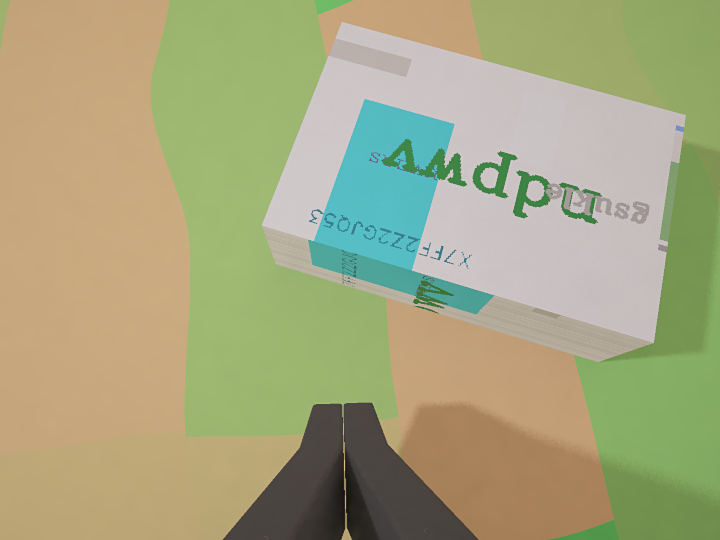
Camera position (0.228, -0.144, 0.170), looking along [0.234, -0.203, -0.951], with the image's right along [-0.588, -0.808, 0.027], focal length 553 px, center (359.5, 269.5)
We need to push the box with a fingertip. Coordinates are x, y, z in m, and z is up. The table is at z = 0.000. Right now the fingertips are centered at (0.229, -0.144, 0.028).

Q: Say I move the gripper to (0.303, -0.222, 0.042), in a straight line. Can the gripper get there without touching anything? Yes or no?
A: No

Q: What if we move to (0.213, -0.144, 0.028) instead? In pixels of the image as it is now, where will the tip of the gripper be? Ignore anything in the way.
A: (382, 498)

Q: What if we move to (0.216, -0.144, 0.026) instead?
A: (375, 488)

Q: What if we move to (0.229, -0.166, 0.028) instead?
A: (413, 390)
